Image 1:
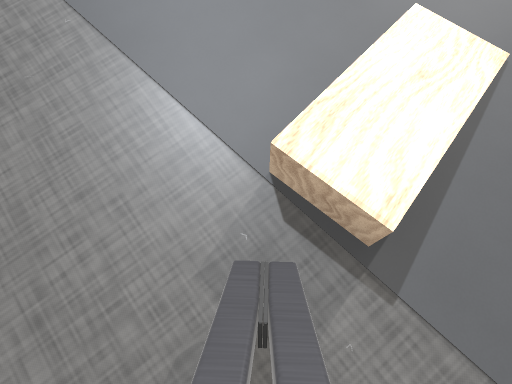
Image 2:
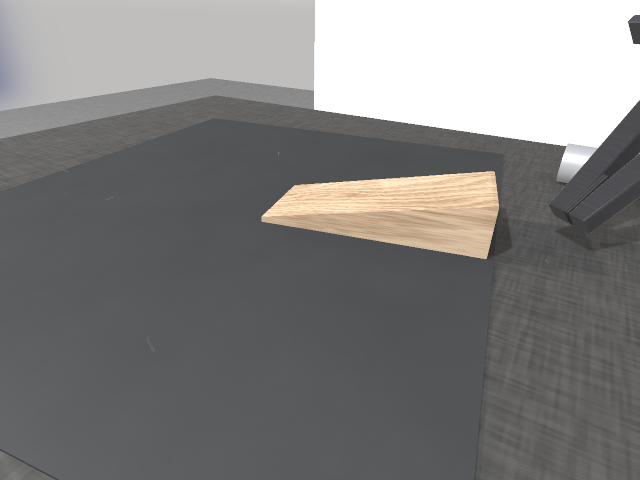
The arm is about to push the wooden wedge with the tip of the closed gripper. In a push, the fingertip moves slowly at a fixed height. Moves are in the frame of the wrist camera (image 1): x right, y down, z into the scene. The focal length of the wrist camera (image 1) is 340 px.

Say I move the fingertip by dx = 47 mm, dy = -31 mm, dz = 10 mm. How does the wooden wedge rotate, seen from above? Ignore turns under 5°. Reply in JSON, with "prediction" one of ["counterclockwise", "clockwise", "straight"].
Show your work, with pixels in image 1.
The push goes from (264, 273) to (390, 183).
In image 1, it goes mostly right.
The center of mass is at (381, 125). Projected to the push's height, it's at (386, 116).
The push's line passes below the center of mass.
Pushing right, below the center of mass, turns it counterclockwise.
Answer: {"prediction": "counterclockwise"}
